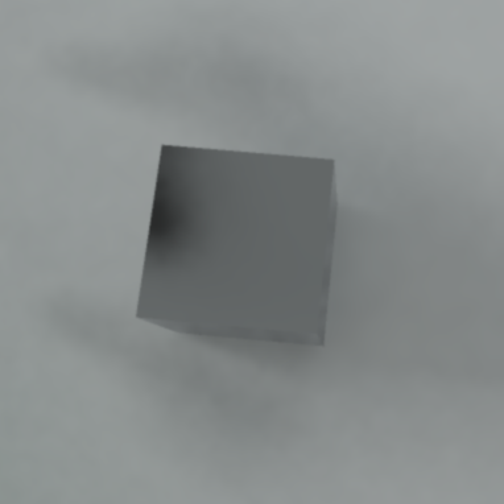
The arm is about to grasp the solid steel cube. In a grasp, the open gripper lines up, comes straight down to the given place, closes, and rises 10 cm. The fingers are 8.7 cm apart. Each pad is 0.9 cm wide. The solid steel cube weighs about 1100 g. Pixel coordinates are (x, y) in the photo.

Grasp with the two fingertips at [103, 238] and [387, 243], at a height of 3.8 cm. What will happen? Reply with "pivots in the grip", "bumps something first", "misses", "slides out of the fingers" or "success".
success
